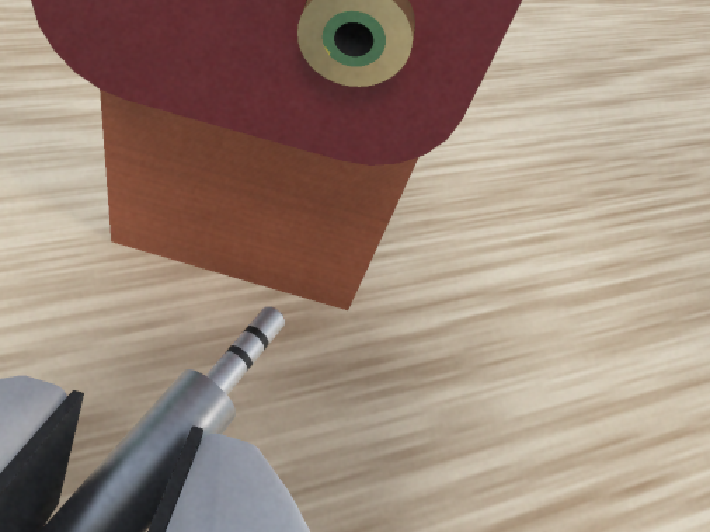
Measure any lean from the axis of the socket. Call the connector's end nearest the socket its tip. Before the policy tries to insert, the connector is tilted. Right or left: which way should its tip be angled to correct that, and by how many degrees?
Left, 21.3 degrees

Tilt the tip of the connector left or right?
Left

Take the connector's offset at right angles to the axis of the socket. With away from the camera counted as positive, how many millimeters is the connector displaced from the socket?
37 mm

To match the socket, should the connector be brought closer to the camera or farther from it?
Closer
